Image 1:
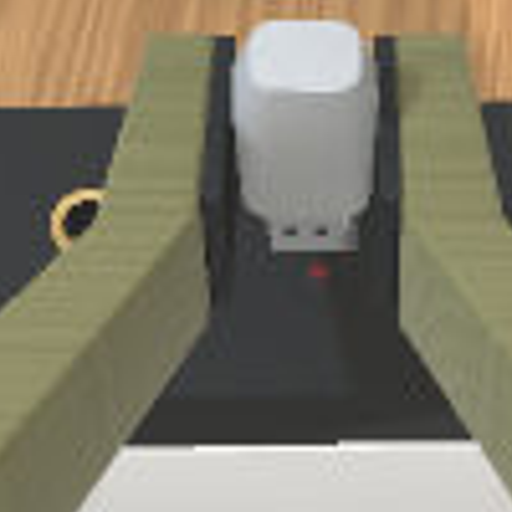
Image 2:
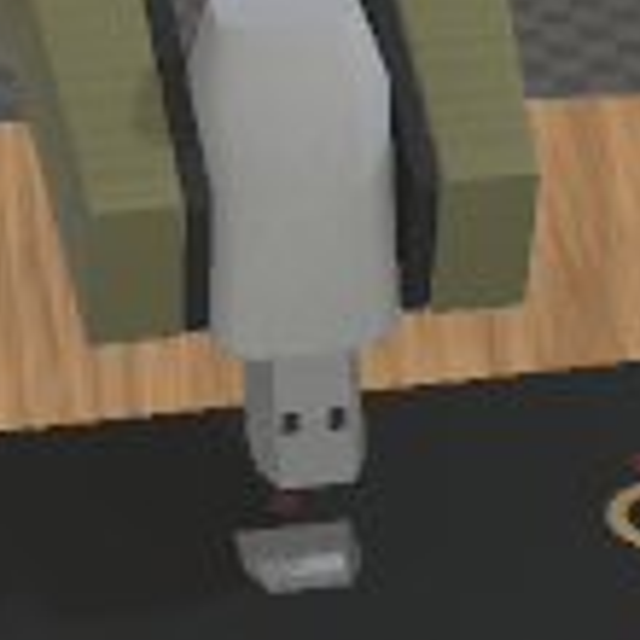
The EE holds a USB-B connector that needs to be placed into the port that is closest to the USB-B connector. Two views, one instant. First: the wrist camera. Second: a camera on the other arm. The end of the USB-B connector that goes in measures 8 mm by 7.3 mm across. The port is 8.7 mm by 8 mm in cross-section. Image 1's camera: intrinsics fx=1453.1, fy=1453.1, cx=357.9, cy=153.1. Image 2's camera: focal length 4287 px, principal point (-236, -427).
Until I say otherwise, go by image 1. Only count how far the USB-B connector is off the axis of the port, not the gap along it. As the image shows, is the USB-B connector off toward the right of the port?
No
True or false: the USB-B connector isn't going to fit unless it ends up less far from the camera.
False
